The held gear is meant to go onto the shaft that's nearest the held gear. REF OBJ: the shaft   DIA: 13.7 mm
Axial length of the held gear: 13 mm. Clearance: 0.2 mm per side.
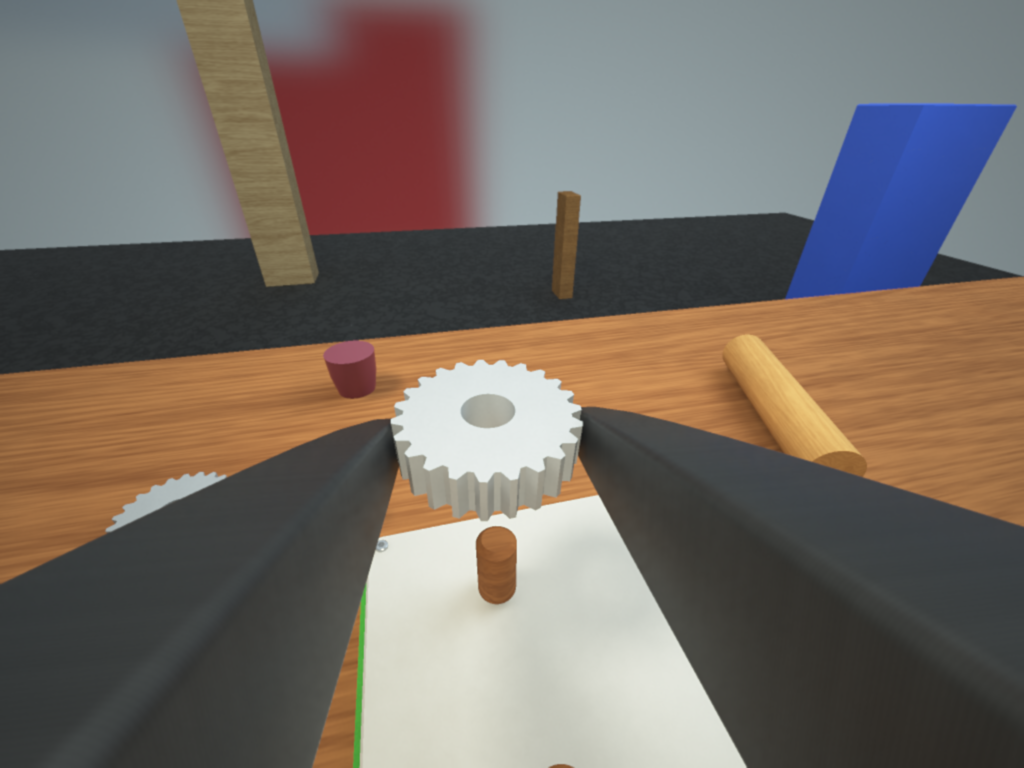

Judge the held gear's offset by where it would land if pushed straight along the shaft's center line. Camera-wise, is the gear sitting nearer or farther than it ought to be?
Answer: nearer
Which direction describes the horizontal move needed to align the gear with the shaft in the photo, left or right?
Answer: Right
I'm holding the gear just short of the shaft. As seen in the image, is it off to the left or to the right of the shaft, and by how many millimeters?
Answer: To the left, 1.6 mm
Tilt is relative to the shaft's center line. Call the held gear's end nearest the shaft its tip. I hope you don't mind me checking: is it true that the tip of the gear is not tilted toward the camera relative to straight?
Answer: Yes
